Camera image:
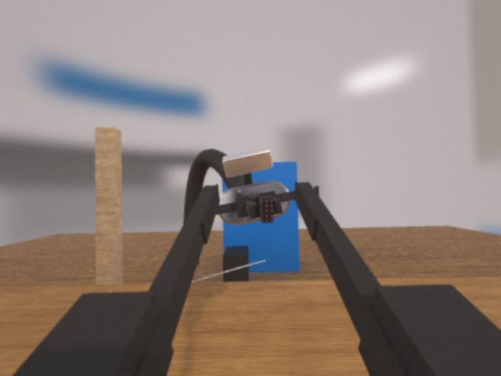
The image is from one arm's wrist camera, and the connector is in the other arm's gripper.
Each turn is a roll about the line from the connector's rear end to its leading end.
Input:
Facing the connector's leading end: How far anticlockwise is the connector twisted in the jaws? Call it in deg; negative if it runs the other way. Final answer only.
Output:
-9
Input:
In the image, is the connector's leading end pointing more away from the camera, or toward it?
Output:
toward
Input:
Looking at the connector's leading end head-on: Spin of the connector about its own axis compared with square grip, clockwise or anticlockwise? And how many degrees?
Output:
9° clockwise
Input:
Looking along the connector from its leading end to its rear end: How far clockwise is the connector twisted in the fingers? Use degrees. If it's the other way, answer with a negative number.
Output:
9
